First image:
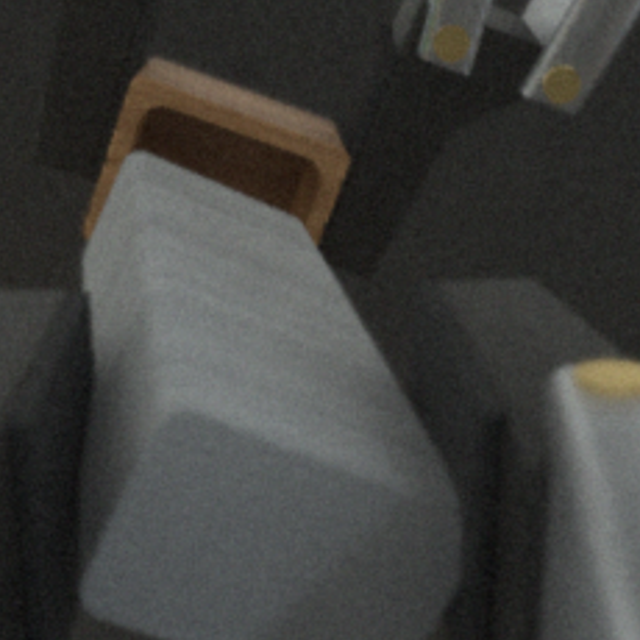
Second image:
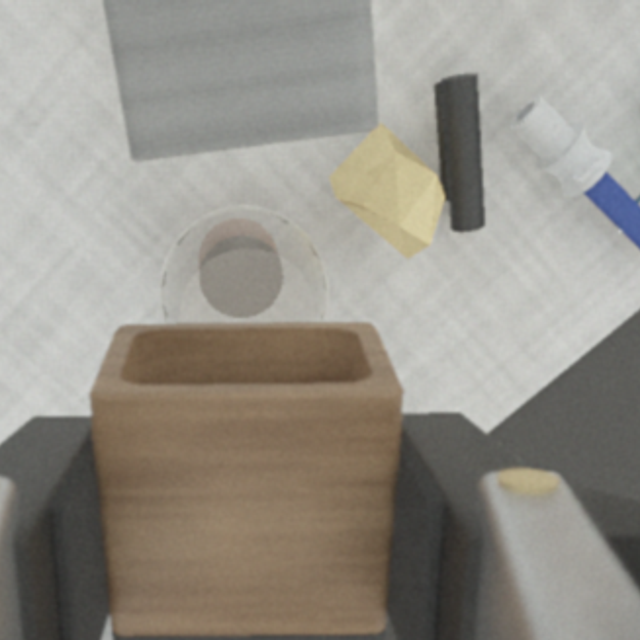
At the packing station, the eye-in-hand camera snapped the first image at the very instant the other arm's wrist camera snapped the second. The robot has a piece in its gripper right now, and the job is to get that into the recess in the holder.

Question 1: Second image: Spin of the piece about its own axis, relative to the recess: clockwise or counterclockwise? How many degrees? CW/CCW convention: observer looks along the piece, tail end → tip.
Clockwise, 5 degrees
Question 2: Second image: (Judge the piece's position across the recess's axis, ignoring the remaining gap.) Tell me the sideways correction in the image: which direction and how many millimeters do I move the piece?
Left, 1.3 mm
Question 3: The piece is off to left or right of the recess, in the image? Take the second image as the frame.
Right
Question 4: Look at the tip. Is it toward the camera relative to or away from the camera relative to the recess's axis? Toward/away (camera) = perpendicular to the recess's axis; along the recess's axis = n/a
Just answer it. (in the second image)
Away
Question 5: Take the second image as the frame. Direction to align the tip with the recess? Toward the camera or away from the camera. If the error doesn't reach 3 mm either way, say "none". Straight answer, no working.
none
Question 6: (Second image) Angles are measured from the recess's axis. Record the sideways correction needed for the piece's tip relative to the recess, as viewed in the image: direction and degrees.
Left, 7°
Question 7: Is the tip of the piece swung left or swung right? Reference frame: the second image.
It's swung right.
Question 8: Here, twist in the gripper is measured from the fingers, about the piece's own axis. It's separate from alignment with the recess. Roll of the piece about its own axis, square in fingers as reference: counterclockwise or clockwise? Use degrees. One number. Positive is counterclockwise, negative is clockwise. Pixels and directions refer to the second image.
-26
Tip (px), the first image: (194, 245)
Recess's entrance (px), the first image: (215, 197)
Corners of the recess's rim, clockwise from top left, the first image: (145, 99), (328, 165), (280, 290), (103, 228)
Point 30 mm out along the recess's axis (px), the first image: (208, 249)
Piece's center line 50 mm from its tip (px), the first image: (241, 417)
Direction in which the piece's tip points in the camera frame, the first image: [-0.10, -0.39, 0.91]
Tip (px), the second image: (257, 136)
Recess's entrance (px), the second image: (245, 354)
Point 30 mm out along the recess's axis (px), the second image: (242, 27)
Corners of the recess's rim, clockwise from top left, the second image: (135, 329), (355, 327), (376, 383), (116, 385)
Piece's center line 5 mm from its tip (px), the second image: (250, 79)
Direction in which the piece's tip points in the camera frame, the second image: [0.13, 0.88, 0.45]
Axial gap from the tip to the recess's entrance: 20.8 mm
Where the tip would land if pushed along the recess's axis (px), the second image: (258, 347)
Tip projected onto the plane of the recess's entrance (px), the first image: (199, 209)
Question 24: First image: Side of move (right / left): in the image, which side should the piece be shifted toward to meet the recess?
Right
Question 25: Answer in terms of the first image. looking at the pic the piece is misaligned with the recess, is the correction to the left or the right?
to the right
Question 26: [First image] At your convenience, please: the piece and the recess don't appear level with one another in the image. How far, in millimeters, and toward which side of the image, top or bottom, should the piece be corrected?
Toward the top, 1.6 mm
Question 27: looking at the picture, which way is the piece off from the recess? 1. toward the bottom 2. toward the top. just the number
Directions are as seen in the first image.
1
